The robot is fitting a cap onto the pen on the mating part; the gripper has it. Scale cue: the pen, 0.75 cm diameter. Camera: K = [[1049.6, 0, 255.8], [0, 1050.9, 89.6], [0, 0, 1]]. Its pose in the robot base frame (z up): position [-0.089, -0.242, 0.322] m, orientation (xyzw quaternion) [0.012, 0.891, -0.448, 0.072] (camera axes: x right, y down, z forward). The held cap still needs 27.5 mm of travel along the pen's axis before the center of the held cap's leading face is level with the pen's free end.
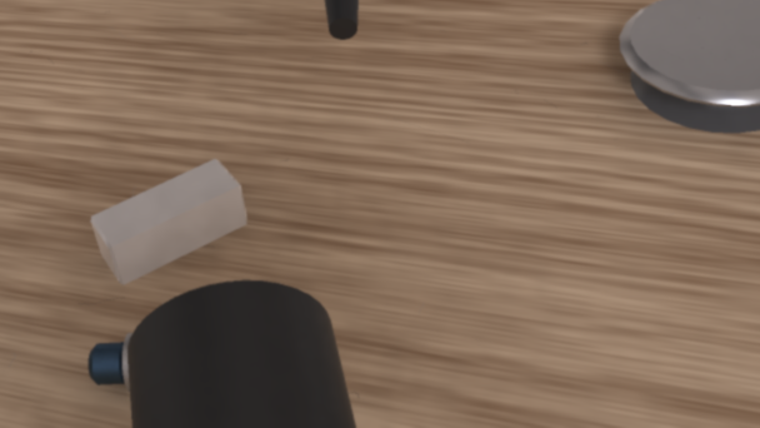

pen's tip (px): (343, 29)
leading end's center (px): (230, 340)
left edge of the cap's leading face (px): (127, 354)
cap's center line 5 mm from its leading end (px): (241, 415)
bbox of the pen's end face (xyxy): [328, 18, 357, 39]
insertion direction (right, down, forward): [0.02, -0.69, 0.72]
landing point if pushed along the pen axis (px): (244, 37)
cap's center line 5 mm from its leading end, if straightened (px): (226, 417)

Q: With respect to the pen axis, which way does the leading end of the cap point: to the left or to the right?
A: left

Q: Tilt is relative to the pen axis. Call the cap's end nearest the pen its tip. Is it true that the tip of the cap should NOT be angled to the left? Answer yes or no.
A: yes

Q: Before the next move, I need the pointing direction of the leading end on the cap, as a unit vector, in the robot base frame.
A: [0.17, -0.98, 0.13]

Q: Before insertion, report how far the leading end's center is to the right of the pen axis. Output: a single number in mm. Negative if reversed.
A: -7.7

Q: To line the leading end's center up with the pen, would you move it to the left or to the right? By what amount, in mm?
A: 7.7 mm right

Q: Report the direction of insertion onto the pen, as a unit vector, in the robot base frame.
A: [0.00, -0.99, 0.13]

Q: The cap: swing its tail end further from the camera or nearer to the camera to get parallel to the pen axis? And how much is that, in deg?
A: 1 degree further

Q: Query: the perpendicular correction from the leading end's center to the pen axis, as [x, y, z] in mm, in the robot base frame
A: [-7.7, 0.0, -0.1]

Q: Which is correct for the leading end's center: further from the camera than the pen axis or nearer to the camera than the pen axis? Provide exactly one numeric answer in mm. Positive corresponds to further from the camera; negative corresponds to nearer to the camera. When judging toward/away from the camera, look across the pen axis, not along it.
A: +0.8

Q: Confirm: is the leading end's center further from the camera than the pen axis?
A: yes

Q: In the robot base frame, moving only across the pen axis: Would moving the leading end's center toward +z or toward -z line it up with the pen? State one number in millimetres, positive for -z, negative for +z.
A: +0.1
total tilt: 10 degrees
